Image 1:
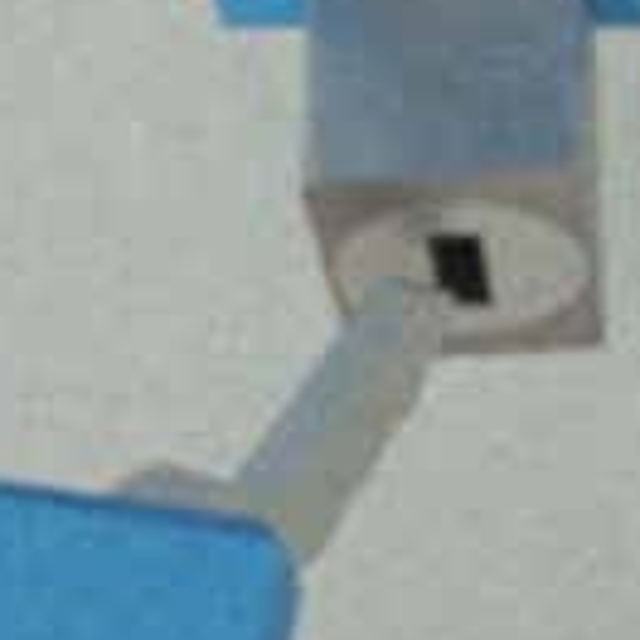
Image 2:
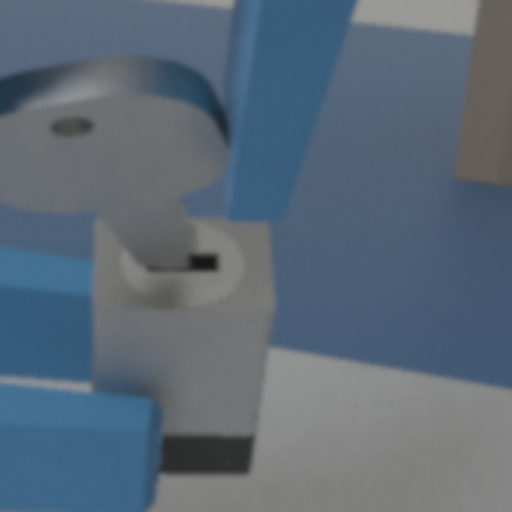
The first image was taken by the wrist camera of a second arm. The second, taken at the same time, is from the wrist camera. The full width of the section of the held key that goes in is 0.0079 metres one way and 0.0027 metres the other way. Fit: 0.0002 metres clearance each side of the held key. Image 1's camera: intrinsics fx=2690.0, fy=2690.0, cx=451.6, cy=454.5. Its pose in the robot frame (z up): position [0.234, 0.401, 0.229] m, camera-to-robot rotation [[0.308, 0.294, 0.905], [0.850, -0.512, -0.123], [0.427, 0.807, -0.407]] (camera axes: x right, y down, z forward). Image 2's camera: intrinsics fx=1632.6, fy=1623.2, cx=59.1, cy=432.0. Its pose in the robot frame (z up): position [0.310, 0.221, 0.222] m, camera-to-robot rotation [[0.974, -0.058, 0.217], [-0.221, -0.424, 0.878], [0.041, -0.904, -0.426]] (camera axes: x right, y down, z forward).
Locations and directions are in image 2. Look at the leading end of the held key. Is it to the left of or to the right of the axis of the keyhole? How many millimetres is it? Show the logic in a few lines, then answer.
Tip at x=178, y=257, keyhole at x=182, y=262
Gap along the axis ≈ 2.3 mm
Pushed straight in, it lands at x=177, y=272
Its miss has a component of 4.5 px left
Scale that way ≈ 8.89 px/mm
Offset = 4.5 / 8.89 = 0.5 mm
Answer: 0.5 mm left

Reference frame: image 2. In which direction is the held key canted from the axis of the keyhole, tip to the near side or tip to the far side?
far side

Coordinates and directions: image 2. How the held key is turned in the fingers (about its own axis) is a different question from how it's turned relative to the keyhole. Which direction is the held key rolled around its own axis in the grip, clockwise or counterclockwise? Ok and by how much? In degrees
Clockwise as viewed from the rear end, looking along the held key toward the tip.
4° counterclockwise

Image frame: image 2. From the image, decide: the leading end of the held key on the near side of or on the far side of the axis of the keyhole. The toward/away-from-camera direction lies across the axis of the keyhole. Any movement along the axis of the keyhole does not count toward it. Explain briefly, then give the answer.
Image 2: tip at x=178, y=257, keyhole at x=182, y=262
Image 1: tip at x=431, y=303, keyhole at x=460, y=270
Let g be the gap along the axis, d the offset away from image 2's camera, and s the offset to the right in image 2
s ≈ -0.5 mm
In image 2 it looks 0.6 mm out along the axis: 0.72 g + 0.7 d = 0.6
In image 1 it looks -1.6 mm across the axis (right is positive): 1.0 d + 0.03 s = -1.6
Solving: g = 2.4 mm, d = -1.6 mm
Answer: near side

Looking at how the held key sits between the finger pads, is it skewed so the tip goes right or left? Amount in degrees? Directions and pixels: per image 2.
17° right

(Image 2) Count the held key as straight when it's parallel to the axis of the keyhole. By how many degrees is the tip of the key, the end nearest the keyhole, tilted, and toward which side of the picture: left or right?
15° to the right
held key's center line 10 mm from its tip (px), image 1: x=344, y=424
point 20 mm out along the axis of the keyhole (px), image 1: x=461, y=607
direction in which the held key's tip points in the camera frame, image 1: [0.44, -0.66, 0.60]
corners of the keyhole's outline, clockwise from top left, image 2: x=145, y=252, x=218, y=253, x=219, y=272, x=146, y=271
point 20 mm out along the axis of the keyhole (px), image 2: x=193, y=124
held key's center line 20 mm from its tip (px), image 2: x=130, y=190
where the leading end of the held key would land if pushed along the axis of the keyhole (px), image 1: x=431, y=266
